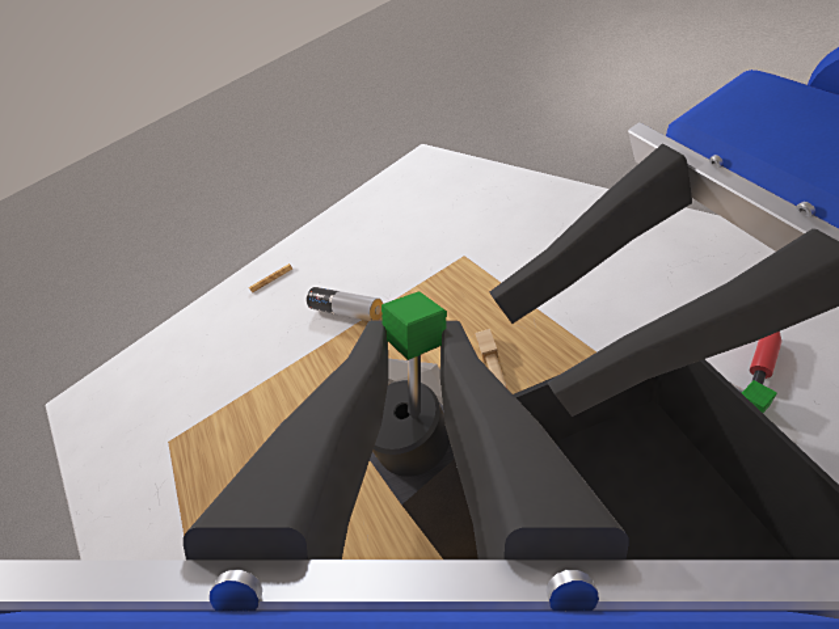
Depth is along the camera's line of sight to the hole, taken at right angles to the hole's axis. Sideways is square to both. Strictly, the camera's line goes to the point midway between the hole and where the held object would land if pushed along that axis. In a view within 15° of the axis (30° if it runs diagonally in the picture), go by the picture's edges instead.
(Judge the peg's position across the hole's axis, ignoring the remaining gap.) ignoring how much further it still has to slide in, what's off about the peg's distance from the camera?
it's too close
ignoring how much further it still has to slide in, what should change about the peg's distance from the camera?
make it farther
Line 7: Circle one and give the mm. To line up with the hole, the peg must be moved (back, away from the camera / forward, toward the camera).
Back, away from the camera, 4.5 mm
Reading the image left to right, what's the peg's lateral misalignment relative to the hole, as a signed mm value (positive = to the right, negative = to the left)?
+2.6 mm
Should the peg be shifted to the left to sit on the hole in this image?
Yes
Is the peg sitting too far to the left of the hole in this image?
No
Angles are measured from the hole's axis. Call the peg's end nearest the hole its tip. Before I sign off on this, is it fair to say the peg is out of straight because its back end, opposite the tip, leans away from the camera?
Yes
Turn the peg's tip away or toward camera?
away
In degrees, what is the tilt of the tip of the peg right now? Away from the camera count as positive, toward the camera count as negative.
-6.2°
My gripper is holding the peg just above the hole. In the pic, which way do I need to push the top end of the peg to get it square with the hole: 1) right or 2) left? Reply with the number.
2
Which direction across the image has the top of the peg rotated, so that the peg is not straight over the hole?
Right
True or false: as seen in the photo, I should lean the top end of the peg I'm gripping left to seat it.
True
